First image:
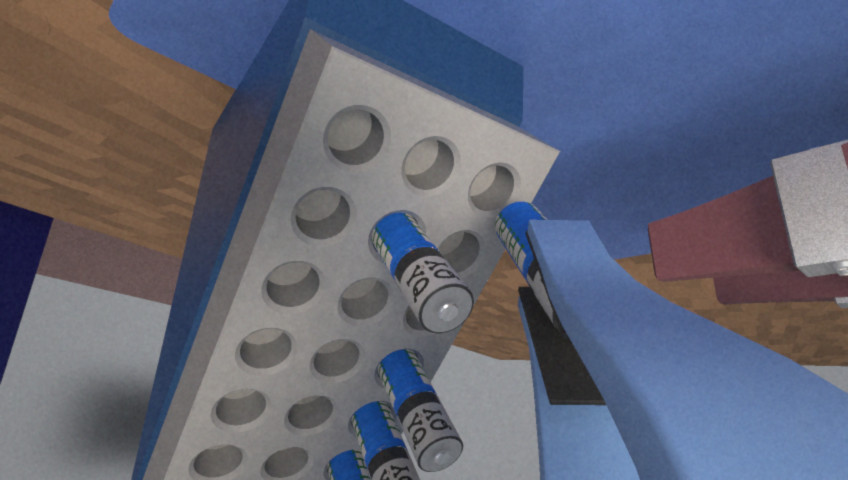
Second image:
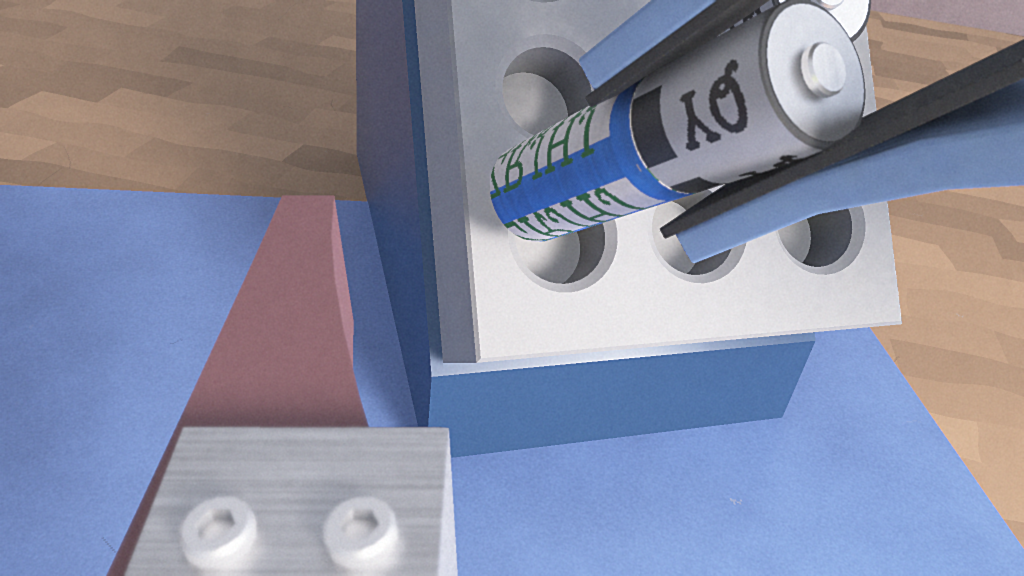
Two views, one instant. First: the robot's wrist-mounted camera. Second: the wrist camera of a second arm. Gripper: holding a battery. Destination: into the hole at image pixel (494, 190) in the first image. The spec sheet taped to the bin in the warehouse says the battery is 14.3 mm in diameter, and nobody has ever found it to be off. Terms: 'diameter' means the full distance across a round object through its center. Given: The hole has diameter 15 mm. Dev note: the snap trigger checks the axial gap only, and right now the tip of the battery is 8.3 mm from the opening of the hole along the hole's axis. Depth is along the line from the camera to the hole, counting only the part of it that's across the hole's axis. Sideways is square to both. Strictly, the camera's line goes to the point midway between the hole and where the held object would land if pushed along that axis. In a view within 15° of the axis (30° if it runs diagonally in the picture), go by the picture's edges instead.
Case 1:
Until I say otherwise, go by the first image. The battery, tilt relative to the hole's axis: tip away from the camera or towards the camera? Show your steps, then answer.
If it were straight, the battery would be seen about 42° from end-on
It's seen about 28° from end-on
Its back end leans 42 - 28 = 14° towards the camera, so its tip points away from the camera
=> Away

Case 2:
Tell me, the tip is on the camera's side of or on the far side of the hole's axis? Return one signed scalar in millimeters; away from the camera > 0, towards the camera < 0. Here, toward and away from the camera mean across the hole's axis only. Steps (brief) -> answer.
The first image: tip at (518, 223), hole at (494, 190)
The second image: tip at (532, 193), hole at (563, 235)
Let g be the gap along the axis, d the offset away from the first image's camera, and s the offset downward in the first image
s ≈ 2.9 mm
In the first image it looks 11.6 mm out along the axis: 0.61 g + 0.79 d - 0.01 s = 11.6
In the second image it looks -1.6 mm out along the axis: 0.35 g - 0.74 d + 0.57 s = -1.6
Solving: g = 8.3 mm, d = 8.3 mm
=> 8.3

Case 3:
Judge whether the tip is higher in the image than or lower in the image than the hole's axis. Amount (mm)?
Lower, 2.9 mm
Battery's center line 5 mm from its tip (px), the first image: (523, 229)
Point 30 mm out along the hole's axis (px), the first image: (549, 236)
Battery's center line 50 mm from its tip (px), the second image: (817, 72)
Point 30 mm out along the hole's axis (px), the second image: (644, 196)
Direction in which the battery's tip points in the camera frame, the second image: [-0.50, 0.12, 0.86]
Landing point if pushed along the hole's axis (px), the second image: (516, 204)
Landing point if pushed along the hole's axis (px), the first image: (504, 211)

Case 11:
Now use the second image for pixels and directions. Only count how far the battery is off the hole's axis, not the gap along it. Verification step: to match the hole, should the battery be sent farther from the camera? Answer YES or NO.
YES

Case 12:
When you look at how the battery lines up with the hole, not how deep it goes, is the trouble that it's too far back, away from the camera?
No
